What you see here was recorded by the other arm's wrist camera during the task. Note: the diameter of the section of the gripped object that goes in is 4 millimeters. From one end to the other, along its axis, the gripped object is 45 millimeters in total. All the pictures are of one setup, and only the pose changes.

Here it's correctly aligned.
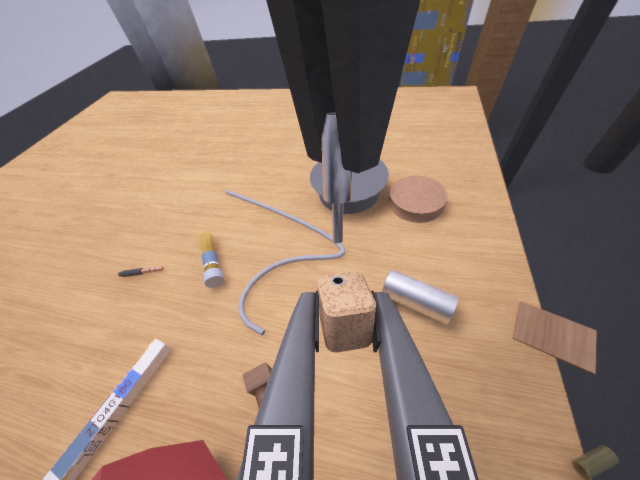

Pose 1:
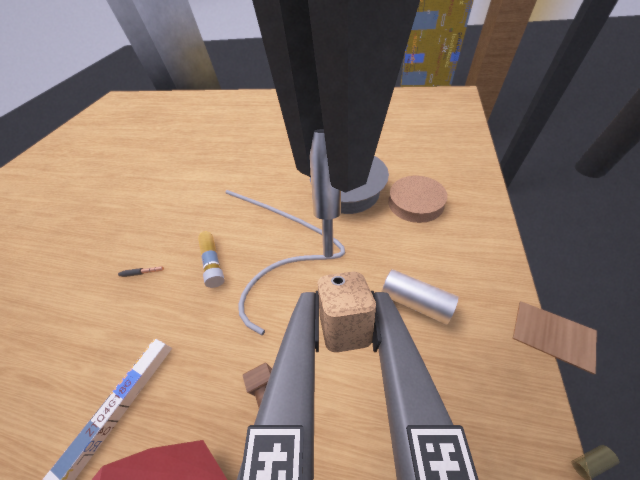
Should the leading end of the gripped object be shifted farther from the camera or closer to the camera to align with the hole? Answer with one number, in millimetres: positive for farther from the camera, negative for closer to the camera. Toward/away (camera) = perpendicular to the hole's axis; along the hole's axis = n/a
3.4
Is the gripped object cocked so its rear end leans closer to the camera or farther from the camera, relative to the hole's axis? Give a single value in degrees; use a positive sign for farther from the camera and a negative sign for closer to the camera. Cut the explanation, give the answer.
0.0
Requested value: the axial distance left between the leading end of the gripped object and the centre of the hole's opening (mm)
15.6 mm

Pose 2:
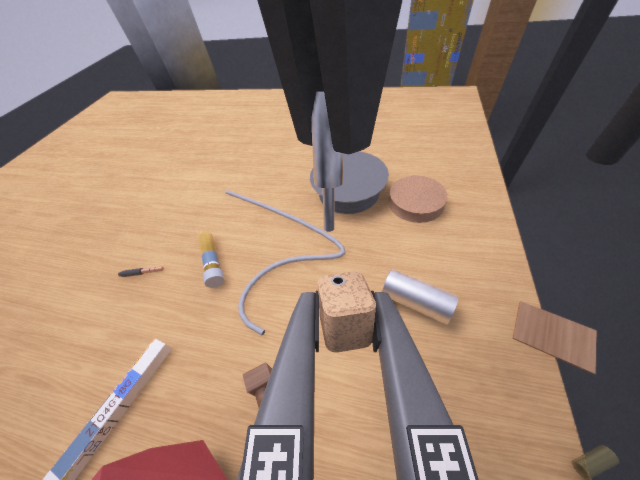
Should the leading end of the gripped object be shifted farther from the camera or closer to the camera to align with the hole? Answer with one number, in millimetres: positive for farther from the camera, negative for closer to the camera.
1.0
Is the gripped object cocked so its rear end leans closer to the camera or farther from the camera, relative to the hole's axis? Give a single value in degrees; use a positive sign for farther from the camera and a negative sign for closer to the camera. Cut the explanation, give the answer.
0.5
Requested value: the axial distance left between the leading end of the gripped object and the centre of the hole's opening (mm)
25.4 mm

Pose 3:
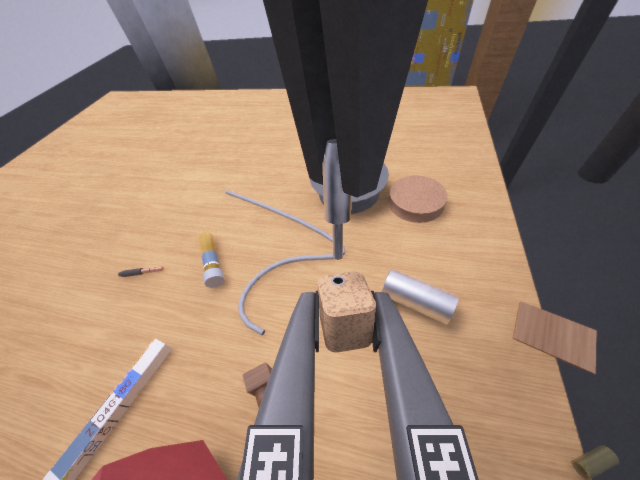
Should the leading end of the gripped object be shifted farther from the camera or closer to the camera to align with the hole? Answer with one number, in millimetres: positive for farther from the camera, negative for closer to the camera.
-0.1
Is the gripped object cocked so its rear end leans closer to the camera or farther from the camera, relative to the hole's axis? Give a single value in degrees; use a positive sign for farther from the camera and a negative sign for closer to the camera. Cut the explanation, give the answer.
0.0
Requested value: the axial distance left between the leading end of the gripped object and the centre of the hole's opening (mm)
11.8 mm

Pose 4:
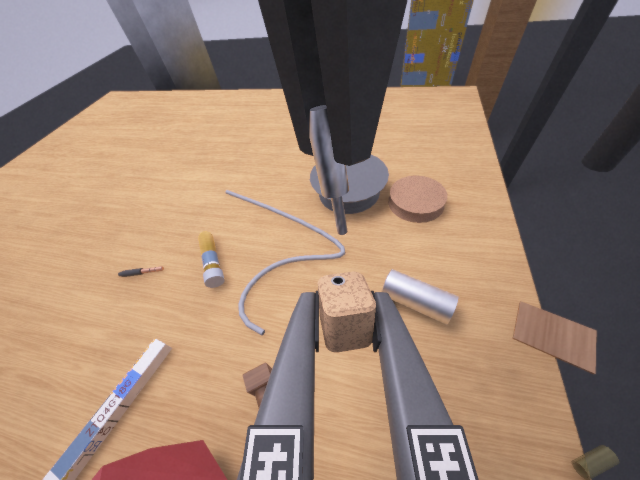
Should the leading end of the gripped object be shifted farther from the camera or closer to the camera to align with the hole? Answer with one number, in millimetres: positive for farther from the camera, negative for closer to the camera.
-2.2
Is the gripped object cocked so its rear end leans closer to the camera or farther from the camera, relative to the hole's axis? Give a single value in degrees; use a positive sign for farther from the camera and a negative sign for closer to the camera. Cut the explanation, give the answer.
-4.7
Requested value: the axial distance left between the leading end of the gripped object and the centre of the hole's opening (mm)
22.0 mm

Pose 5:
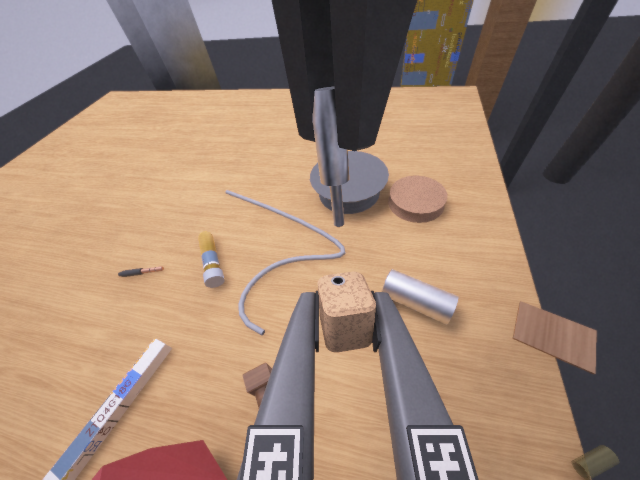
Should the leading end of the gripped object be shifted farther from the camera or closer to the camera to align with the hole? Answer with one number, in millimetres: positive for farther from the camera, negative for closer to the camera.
-0.8
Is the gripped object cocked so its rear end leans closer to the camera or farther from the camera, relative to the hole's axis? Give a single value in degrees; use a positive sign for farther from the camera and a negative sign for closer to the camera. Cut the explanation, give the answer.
-3.7
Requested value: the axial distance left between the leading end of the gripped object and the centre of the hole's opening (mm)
26.3 mm

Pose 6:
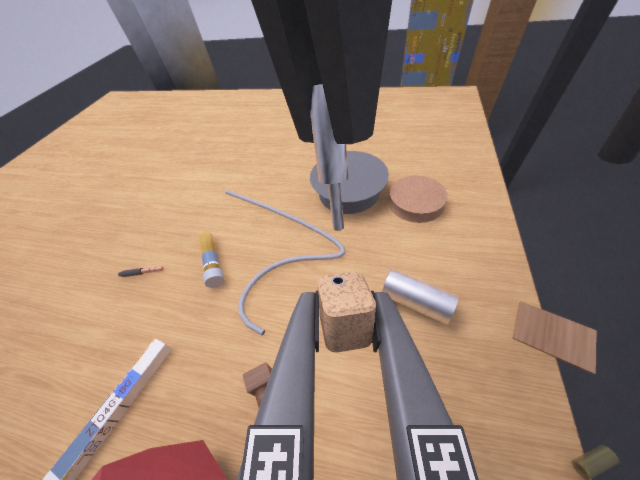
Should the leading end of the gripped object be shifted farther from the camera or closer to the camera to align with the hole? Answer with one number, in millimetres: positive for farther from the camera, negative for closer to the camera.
4.1
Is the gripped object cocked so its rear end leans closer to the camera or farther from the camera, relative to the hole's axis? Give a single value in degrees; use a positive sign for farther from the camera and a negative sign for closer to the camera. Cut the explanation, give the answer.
4.3
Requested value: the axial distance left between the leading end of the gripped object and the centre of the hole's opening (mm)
27.4 mm

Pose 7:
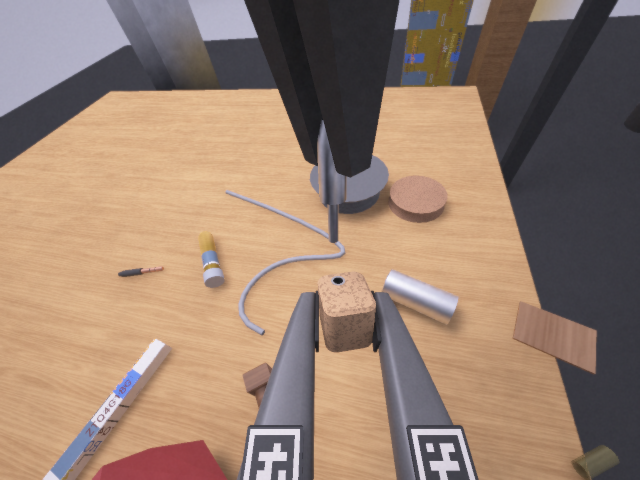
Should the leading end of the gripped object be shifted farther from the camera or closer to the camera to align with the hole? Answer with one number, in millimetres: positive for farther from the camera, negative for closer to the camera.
-3.0
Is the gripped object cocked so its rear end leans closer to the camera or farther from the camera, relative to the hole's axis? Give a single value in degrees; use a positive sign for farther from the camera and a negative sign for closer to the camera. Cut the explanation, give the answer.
0.0
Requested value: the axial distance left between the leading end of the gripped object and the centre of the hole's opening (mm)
17.8 mm
